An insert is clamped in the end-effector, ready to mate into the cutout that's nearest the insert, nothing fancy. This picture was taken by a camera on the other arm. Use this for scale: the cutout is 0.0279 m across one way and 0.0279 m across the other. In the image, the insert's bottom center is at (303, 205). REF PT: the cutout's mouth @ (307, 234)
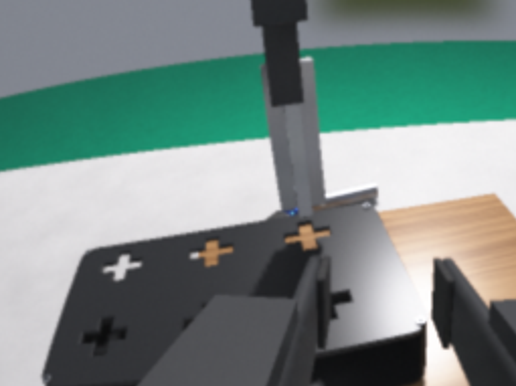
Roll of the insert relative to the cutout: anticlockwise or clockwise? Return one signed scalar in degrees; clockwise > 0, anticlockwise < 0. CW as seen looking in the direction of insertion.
0
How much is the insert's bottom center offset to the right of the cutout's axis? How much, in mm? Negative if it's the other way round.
0.3
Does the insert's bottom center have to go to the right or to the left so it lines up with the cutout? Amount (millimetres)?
Left, 0.3 mm
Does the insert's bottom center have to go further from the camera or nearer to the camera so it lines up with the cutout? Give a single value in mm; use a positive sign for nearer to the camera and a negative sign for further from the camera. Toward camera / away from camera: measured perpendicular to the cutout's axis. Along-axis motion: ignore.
2.5
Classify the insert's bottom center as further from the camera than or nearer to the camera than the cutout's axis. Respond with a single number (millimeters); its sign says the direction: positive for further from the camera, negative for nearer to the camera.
2.5
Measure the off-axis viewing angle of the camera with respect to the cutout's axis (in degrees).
55°
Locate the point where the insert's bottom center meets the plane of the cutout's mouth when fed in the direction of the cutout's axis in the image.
(307, 231)
